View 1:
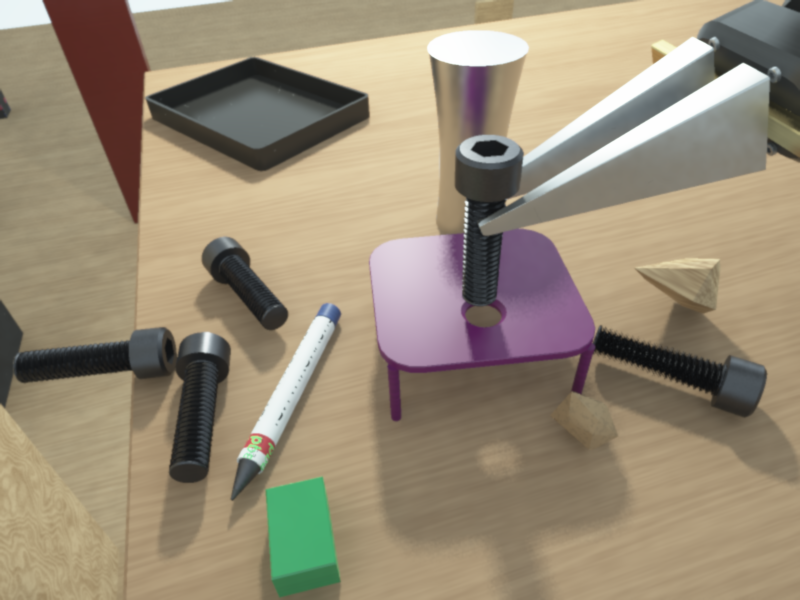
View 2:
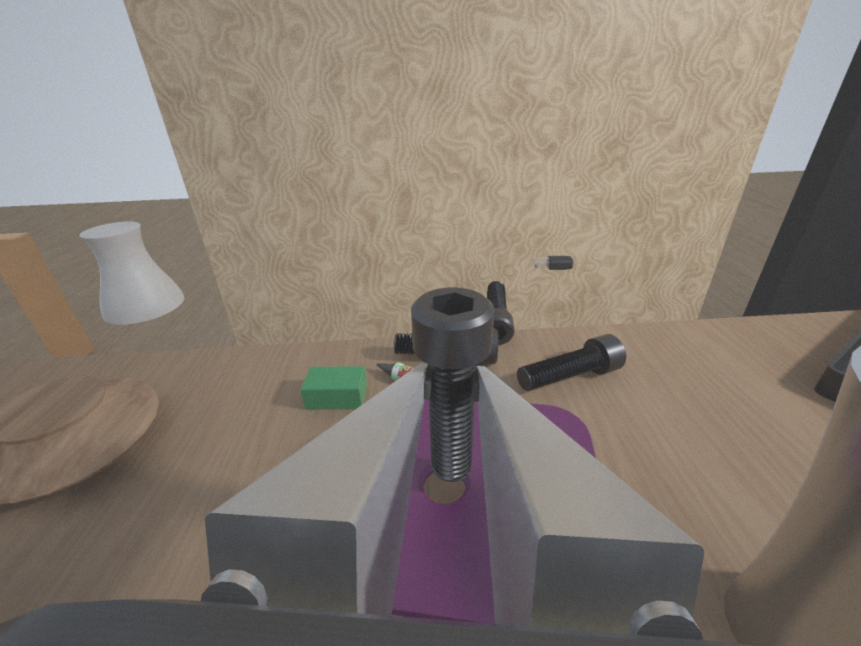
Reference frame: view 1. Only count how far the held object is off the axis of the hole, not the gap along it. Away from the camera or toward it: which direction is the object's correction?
Toward the camera.
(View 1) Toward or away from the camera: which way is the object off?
Away from the camera
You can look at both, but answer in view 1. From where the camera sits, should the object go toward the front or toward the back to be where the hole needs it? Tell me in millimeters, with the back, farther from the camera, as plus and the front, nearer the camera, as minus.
-2.1 mm
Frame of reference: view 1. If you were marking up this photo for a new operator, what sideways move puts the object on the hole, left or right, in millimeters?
Right, 2.6 mm
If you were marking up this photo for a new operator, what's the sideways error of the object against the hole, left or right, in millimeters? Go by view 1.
Left, 2.6 mm
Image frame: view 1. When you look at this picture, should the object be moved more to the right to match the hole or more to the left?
right
